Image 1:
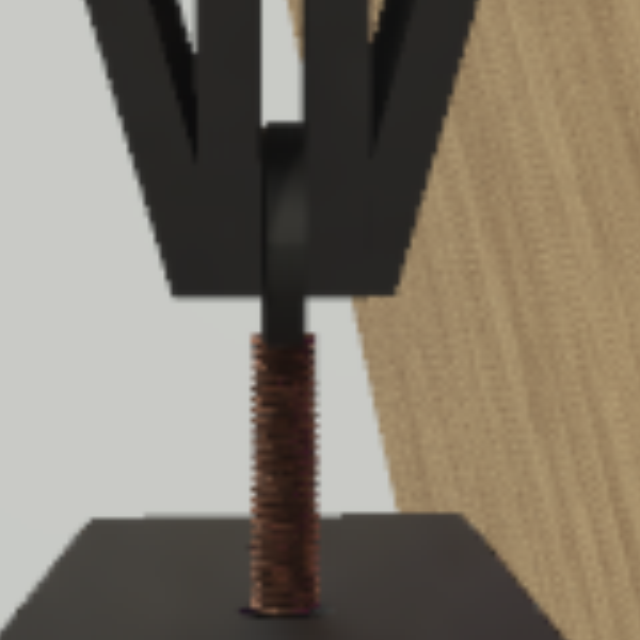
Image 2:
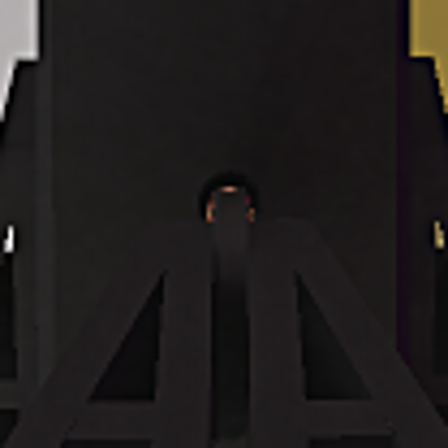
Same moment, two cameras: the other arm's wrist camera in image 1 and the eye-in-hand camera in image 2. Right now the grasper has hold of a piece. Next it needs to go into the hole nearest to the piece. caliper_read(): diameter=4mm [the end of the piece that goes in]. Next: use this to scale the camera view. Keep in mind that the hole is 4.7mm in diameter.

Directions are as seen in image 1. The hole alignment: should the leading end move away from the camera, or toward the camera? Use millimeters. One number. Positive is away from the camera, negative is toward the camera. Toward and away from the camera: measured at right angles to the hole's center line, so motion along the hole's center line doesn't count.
0.3

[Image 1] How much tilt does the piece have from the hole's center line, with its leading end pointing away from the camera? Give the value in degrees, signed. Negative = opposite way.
5
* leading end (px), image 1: (285, 607)
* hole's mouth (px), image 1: (285, 611)
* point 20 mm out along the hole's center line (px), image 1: (282, 262)
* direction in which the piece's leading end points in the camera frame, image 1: [0.01, 1.00, 0.03]
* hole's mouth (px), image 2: (229, 202)
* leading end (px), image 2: (229, 207)
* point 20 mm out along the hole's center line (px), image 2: (229, 273)
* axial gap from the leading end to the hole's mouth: 0.3 mm
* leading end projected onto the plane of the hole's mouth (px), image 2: (229, 206)
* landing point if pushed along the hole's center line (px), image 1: (285, 611)

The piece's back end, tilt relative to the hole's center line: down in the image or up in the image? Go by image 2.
down

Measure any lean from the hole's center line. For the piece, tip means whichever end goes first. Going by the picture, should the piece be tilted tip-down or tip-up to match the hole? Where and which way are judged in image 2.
tip-down
